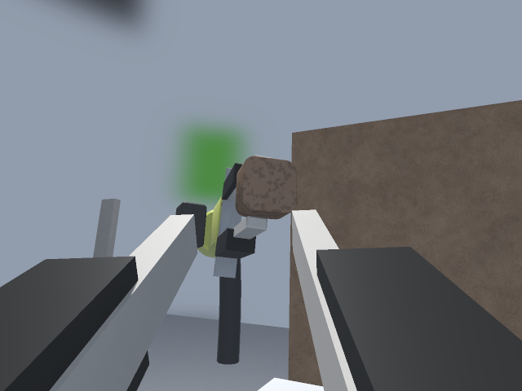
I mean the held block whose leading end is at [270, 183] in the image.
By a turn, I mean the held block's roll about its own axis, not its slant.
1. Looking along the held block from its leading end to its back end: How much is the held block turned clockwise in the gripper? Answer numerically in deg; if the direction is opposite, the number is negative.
-3.6

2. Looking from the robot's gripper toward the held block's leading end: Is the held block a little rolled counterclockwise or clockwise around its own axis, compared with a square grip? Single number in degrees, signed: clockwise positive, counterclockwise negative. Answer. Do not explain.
+3.6

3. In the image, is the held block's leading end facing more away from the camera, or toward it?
Toward
